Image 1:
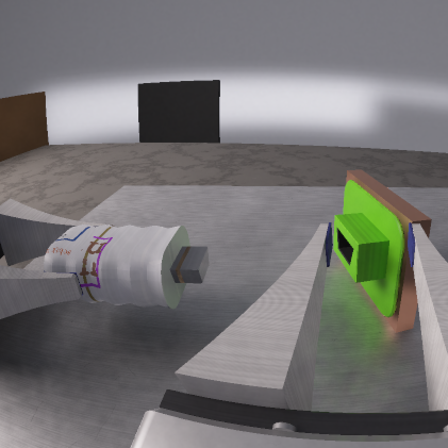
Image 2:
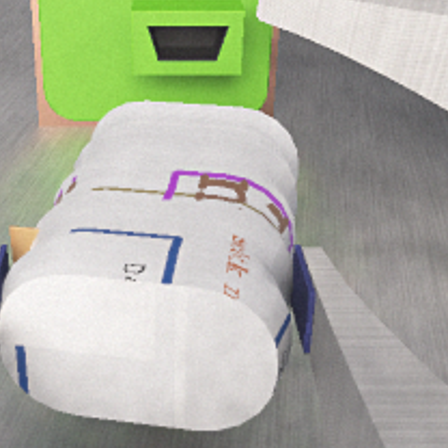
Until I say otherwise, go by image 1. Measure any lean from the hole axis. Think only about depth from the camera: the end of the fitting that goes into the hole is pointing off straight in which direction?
Toward the camera
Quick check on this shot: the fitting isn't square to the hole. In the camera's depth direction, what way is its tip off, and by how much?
Toward the camera, 9°
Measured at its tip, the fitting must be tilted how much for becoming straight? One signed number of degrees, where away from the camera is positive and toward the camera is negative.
+9°
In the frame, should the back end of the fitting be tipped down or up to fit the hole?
down
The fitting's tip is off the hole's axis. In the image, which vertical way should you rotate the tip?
Up
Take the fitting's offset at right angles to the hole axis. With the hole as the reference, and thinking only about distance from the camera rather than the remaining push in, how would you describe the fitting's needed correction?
Closer to the camera
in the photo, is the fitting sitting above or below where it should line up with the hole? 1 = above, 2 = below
2
